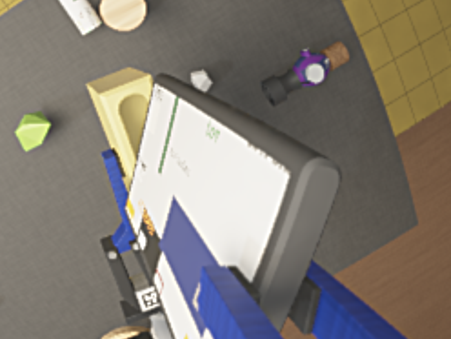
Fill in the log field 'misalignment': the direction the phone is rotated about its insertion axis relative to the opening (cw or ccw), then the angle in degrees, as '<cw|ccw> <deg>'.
cw 32
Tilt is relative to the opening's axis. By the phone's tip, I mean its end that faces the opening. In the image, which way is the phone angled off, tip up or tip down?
Tip up
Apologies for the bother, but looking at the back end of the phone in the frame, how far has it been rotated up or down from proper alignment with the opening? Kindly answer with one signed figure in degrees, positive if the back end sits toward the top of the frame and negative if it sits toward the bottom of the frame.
-2°
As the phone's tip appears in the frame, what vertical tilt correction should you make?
Tip tilted down
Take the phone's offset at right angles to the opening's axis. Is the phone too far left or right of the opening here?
left
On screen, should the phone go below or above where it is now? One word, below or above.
below
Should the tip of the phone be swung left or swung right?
It should be swung left.
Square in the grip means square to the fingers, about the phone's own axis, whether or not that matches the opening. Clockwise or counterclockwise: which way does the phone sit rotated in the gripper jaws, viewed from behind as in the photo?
Clockwise
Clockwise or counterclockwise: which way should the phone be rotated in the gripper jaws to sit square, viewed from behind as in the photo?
Counterclockwise
